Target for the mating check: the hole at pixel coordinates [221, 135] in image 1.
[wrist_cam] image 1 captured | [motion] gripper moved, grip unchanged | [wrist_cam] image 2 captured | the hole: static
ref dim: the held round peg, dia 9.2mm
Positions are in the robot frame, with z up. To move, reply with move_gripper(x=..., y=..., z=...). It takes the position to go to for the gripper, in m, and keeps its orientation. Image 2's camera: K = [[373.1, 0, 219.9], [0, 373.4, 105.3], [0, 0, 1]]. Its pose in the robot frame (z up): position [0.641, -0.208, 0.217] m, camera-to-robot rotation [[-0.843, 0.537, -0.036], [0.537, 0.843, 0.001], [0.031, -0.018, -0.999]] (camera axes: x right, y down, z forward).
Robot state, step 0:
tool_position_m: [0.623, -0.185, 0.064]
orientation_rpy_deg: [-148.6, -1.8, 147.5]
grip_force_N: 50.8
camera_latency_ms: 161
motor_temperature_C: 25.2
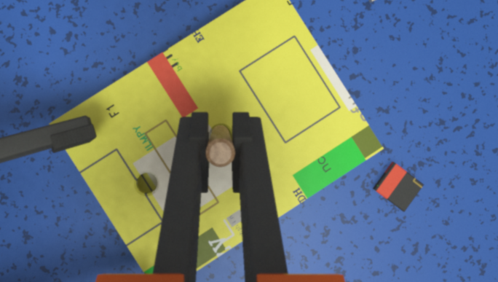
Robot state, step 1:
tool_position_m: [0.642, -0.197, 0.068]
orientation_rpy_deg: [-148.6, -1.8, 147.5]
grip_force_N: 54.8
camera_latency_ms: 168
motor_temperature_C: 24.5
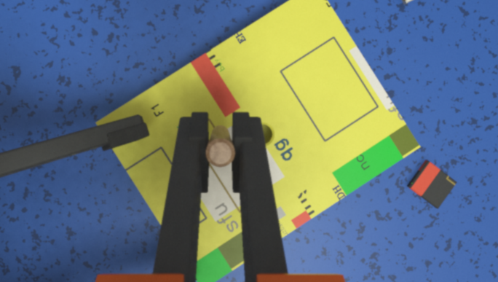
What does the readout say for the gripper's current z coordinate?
0.068
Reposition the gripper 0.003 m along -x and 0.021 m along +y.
move_gripper(x=0.639, y=-0.176, z=0.068)
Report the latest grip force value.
54.8 N
